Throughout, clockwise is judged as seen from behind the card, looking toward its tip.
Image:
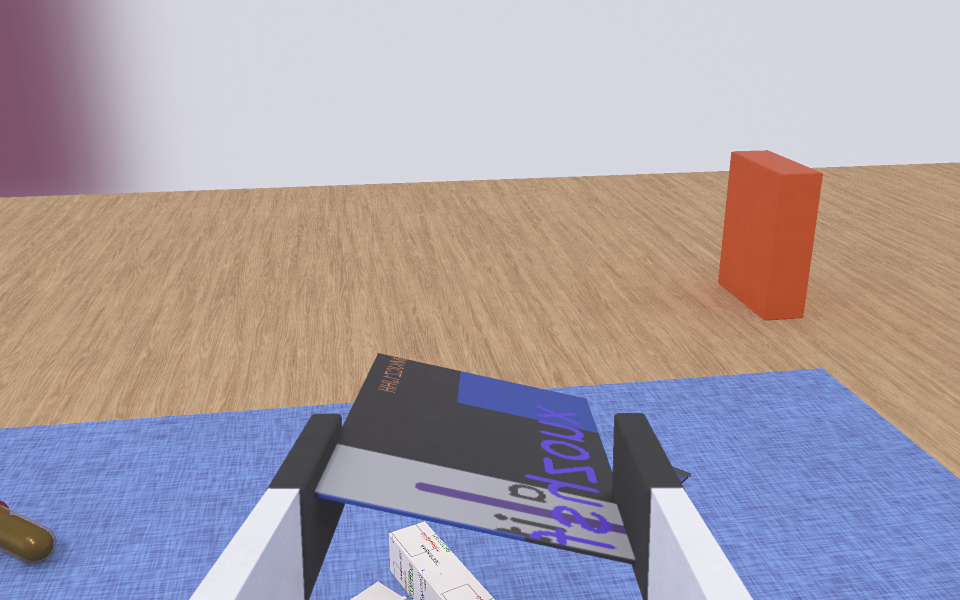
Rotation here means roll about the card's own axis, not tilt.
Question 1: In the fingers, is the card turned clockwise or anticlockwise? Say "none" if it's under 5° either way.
Clockwise
